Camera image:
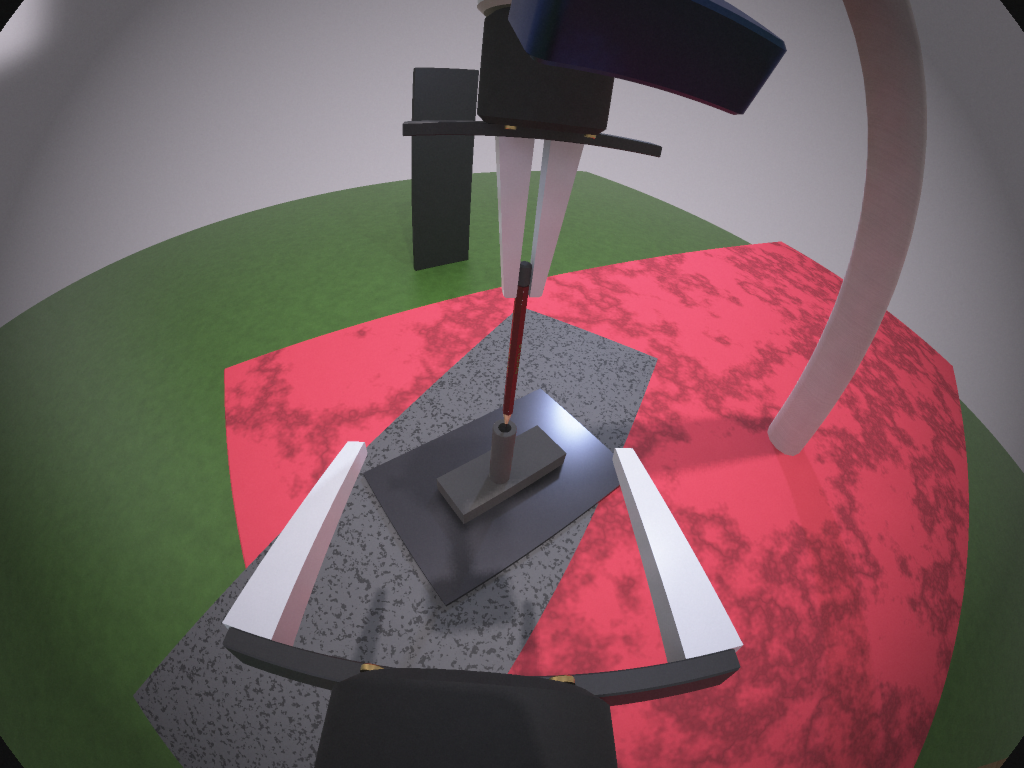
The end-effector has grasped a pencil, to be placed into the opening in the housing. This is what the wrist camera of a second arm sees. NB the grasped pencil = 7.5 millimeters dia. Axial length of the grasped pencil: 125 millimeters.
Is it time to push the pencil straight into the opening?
Yes. It's lined up and straight, so guide it straight in.
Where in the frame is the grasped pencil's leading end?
x=505, y=426
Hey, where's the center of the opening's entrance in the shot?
x=504, y=427
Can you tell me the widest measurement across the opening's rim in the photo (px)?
13 px
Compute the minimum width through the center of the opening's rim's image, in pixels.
10 px
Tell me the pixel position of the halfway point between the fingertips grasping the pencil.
x=521, y=295
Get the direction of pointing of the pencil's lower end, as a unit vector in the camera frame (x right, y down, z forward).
[-0.09, 0.74, 0.67]
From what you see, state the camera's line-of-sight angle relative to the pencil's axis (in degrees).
42°
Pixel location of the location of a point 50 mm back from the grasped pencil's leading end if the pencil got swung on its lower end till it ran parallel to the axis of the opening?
x=511, y=373
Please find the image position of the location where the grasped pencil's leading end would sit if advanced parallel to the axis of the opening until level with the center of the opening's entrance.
x=505, y=427
